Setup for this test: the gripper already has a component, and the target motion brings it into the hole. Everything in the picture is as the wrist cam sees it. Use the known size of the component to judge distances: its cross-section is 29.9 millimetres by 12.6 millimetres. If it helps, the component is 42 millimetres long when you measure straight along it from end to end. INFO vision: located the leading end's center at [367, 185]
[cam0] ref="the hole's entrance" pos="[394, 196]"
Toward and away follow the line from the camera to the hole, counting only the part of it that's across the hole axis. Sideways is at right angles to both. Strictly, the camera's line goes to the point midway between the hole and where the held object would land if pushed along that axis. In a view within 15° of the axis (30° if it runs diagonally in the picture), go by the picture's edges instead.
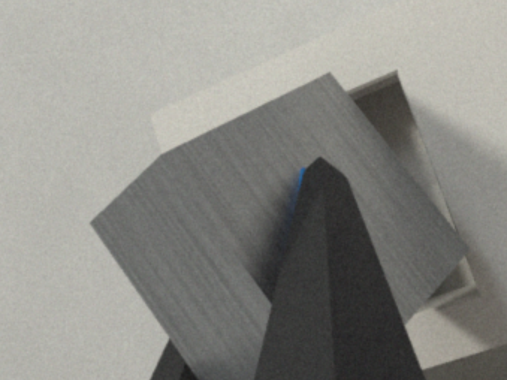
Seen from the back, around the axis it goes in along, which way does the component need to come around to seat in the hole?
Clockwise
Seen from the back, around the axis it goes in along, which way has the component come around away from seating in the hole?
Counterclockwise
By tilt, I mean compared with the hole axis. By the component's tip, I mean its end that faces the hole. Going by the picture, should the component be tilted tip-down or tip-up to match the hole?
tip-down
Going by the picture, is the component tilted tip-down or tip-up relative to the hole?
tip-up
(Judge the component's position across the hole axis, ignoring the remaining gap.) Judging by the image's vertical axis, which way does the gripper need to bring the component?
Down
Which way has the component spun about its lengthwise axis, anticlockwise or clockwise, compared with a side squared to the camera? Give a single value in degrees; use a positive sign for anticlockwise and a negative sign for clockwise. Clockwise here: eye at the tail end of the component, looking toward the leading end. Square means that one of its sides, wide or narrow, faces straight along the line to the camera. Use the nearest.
2.7
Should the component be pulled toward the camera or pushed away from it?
pulled
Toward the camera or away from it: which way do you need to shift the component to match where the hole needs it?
Toward
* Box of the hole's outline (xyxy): [317, 74, 477, 321]
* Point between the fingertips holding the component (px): [276, 211]
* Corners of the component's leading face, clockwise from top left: [271, 126], [330, 71], [470, 249], [405, 301]
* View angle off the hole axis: 26.9°
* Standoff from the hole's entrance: 5.0 mm
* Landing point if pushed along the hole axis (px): [382, 179]
